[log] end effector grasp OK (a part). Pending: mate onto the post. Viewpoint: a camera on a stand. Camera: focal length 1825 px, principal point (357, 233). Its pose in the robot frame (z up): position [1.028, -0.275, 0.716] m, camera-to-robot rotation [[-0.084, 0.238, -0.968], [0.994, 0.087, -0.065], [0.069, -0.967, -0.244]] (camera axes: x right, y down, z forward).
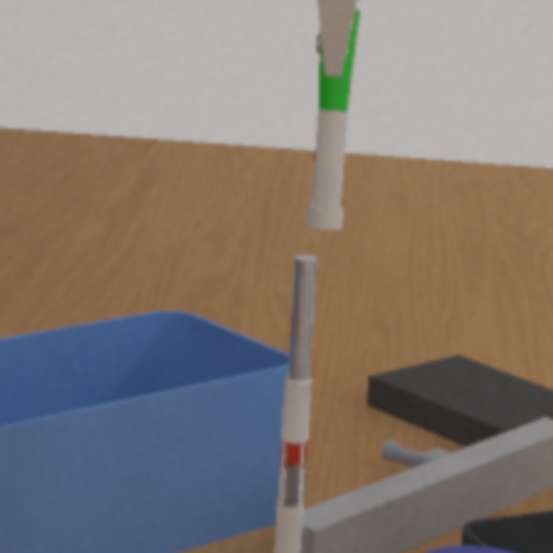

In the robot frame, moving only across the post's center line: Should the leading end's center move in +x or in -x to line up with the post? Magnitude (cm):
Can't tell exactly from this view: somewhere between 0.20 cm +x and 1.70 cm +x. I'd look again from closer, or from another side.
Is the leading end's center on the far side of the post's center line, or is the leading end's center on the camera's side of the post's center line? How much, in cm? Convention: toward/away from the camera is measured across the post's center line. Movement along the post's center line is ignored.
Unclear from this view: somewhere between 0.60 cm to the camera's side and 0.90 cm to the far side. A closer look or another angle would help.
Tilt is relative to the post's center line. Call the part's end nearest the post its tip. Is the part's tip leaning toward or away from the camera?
It's leaning toward the camera.
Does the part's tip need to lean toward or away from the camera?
It needs to lean away from the camera.
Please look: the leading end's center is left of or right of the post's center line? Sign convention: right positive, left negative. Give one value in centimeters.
0.60
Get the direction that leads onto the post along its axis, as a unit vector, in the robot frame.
[0.00, 0.00, -1.00]
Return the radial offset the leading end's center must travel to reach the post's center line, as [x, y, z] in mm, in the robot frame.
[5.7, -5.5, 0.0]
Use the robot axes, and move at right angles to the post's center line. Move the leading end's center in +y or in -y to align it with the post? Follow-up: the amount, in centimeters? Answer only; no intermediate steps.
-y, 0.55 cm
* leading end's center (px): (324, 228)
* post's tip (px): (306, 257)
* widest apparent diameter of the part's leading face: 35 px
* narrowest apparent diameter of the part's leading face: 4 px
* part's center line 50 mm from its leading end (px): (334, 95)
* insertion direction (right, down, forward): [-0.07, 0.97, 0.24]
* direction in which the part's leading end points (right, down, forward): [-0.08, 0.99, 0.10]
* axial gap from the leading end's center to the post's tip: 1.05 cm
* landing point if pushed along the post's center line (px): (322, 255)
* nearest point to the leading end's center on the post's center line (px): (308, 230)
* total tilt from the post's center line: 8.1 degrees
